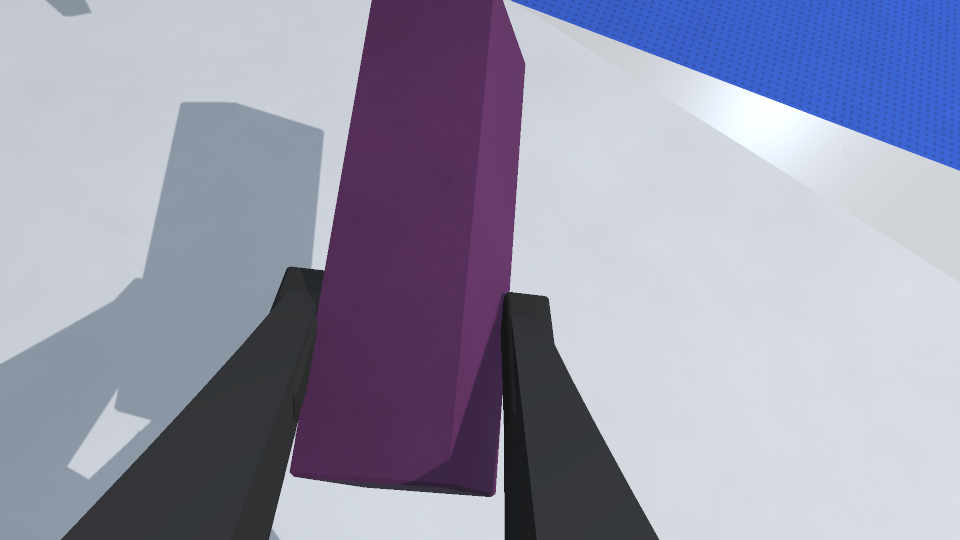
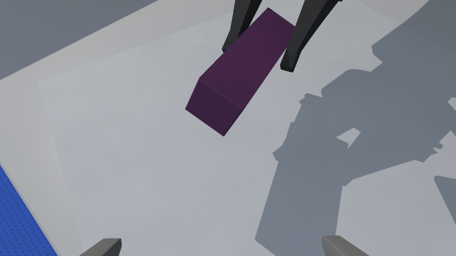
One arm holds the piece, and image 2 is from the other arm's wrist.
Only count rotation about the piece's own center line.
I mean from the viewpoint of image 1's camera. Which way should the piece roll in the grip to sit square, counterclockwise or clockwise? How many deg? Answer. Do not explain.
24° clockwise
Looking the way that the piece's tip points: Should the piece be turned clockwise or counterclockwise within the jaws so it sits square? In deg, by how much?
24° clockwise
